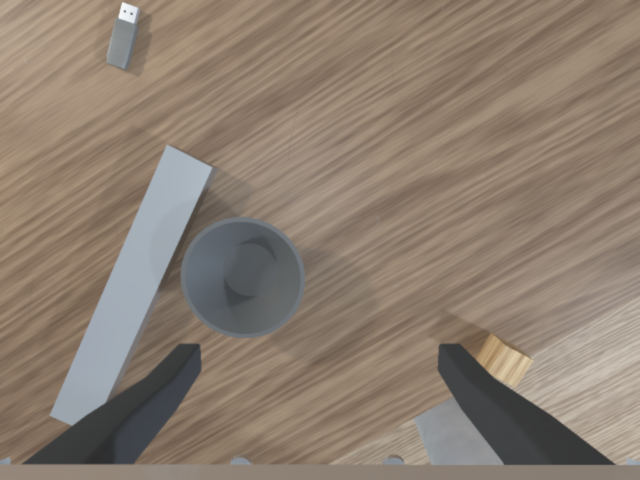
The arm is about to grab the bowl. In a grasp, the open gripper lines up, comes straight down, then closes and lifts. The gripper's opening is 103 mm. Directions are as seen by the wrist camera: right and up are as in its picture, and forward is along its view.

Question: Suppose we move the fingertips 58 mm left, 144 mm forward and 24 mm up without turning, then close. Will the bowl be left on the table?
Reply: No.
